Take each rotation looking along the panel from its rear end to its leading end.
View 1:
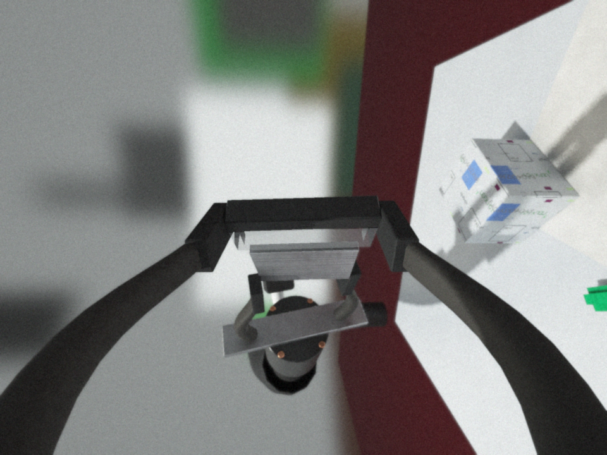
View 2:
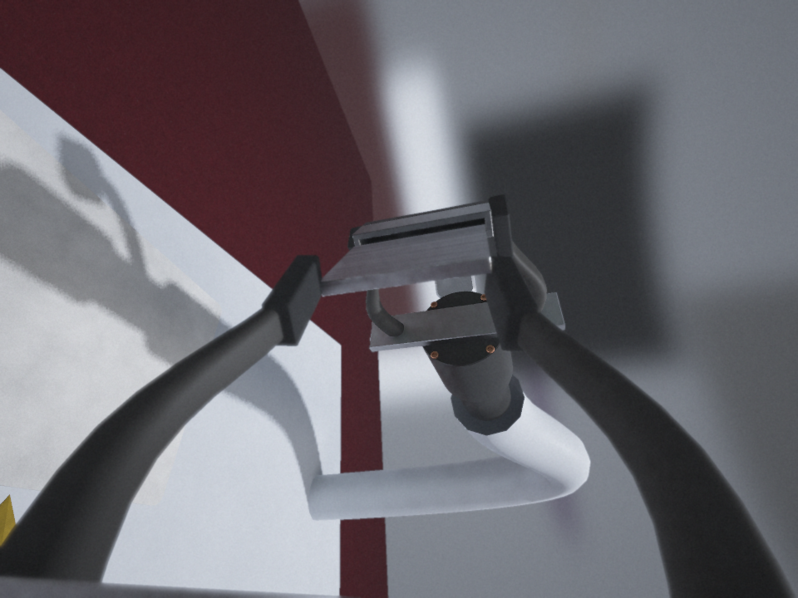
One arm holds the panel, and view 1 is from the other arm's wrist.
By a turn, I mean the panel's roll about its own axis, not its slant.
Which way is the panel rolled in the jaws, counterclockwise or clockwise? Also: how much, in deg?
counterclockwise, 11.9 degrees
